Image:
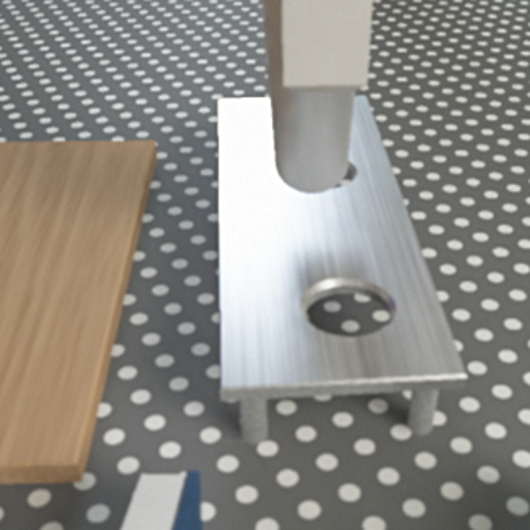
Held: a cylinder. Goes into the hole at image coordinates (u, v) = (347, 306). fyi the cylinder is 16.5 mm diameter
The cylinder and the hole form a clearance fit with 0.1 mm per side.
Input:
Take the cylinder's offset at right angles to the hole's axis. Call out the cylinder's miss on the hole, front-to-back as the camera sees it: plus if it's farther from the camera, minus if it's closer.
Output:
+38.3 mm

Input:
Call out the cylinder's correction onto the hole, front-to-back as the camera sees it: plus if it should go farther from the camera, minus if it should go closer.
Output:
-38.3 mm

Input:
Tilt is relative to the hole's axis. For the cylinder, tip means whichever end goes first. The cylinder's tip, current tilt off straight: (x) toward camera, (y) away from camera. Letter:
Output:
y

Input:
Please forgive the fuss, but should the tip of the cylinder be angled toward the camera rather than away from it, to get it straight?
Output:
Yes

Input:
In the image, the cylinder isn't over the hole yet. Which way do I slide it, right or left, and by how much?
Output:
Right, 8.6 mm

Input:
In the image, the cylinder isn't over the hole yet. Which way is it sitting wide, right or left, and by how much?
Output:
Left, 8.6 mm

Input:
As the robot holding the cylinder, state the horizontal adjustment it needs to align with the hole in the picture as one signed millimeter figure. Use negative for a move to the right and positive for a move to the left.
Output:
-8.6 mm
